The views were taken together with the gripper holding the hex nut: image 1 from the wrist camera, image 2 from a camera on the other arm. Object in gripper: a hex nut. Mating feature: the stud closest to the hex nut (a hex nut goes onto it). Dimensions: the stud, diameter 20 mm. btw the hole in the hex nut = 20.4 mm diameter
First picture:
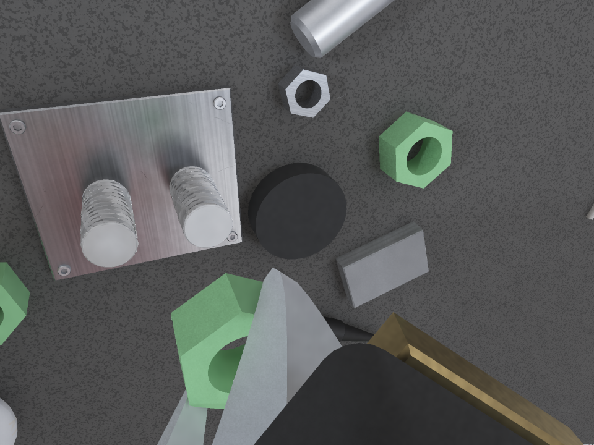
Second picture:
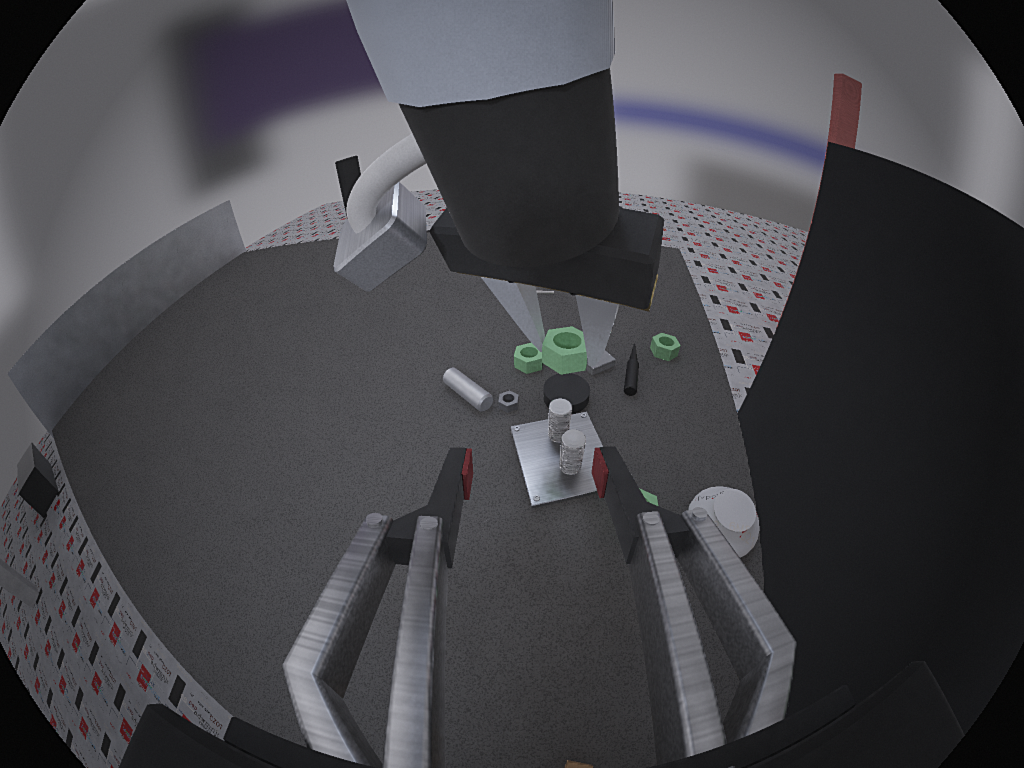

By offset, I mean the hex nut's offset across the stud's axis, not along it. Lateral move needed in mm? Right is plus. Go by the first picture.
5 mm
